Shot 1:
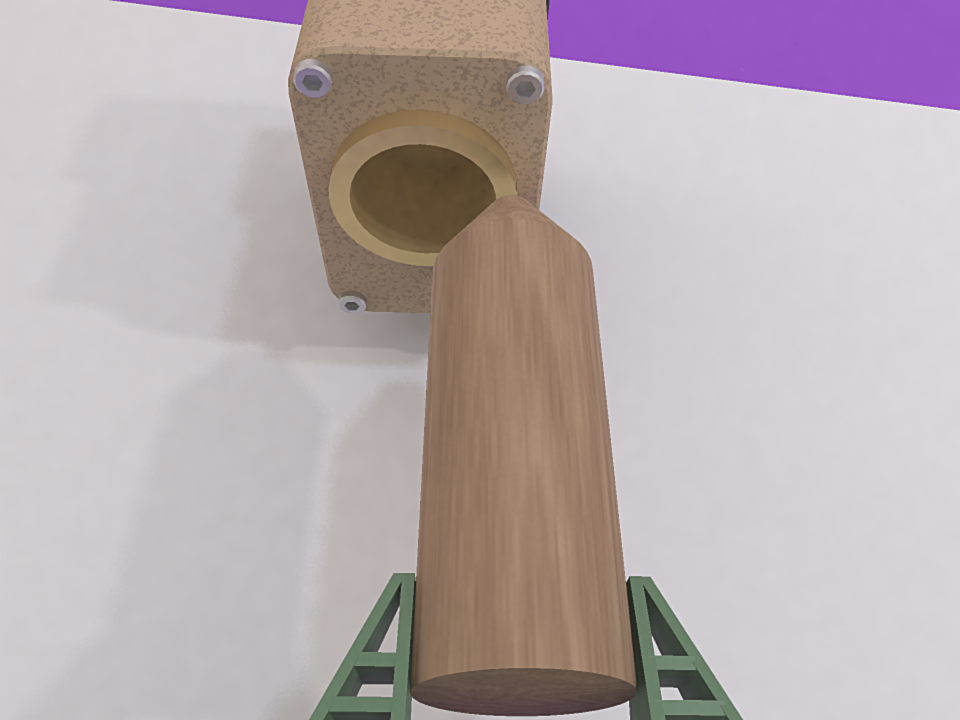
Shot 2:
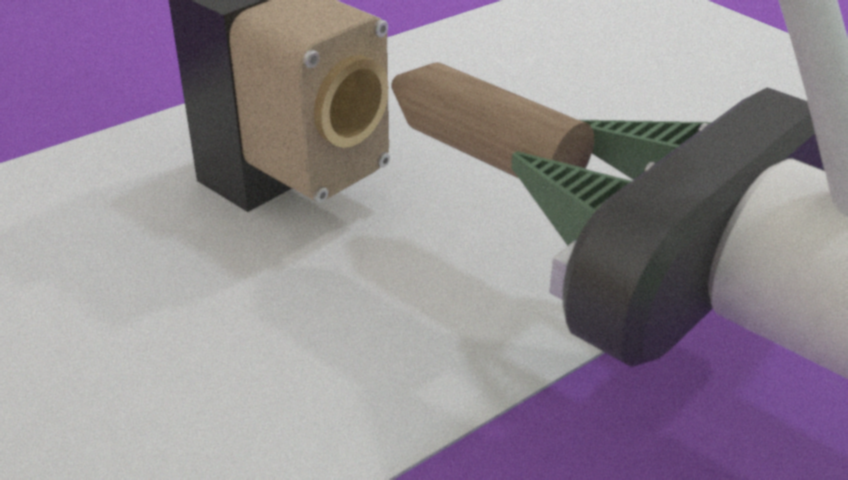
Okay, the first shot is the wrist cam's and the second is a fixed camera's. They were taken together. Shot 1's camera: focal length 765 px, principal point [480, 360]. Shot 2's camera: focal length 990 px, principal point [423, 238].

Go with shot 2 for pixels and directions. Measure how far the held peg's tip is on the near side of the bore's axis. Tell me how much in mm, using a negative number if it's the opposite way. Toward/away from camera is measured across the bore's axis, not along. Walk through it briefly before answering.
Shot 2: tip at [397, 82], bore at [356, 103]
Shot 1: tip at [510, 209], bore at [423, 203]
Let g be the gap along the axis, d the offset away from shot 2's camera, and s the offset downward in shot 2
s ≈ -14.8 mm
In shot 2 it looks 11.6 mm out along the axis: 0.77 g + 0.64 d + 0.02 s = 11.6
In shot 1 it looks 16.9 mm across the axis (right is positive): 0.84 d - 0.54 s = 16.9
Solving: g = 6.6 mm, d = 10.6 mm
Final answer: -10.6
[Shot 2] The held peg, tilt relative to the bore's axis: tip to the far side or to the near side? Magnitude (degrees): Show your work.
If it were straight, the held peg would be seen about 52° from end-on
It's seen about 52° from end-on
Its back end leans 52 - 52 = 0°
Final answer: 0°
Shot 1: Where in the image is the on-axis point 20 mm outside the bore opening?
[417, 277]
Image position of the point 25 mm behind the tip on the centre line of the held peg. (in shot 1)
[513, 310]
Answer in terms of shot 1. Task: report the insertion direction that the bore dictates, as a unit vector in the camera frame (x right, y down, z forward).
[0.01, -0.82, 0.57]
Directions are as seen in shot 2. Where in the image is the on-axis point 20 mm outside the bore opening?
[391, 120]
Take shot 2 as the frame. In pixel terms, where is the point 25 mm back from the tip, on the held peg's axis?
[442, 102]
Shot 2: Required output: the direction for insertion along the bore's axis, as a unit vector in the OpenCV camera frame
[-0.74, -0.41, 0.54]
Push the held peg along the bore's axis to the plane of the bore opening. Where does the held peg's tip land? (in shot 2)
[385, 77]
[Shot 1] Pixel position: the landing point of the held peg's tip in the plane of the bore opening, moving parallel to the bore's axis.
[510, 185]
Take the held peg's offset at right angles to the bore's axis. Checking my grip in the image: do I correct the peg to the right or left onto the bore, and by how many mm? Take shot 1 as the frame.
Left, 17.3 mm
